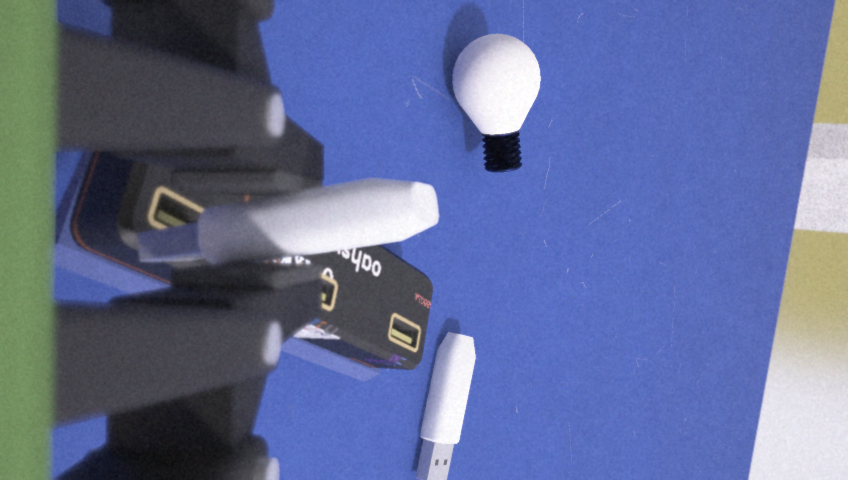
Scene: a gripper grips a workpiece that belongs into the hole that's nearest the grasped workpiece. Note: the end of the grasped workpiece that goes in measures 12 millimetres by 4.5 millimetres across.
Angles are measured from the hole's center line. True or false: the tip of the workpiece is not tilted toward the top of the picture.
True
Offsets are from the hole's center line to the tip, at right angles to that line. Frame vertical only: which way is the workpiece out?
Toward the bottom
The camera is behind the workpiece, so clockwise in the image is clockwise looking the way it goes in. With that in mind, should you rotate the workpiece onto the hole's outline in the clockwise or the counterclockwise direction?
Rotate it in the clockwise direction.
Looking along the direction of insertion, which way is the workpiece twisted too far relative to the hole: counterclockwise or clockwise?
counterclockwise
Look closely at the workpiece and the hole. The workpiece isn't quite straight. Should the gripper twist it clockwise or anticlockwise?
clockwise
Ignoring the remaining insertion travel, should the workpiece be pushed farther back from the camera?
Yes.
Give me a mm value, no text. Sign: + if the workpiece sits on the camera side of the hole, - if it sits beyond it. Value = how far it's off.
8.3
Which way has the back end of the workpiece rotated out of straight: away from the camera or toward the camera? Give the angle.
Away from the camera, 11°
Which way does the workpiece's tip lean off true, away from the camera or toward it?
Toward
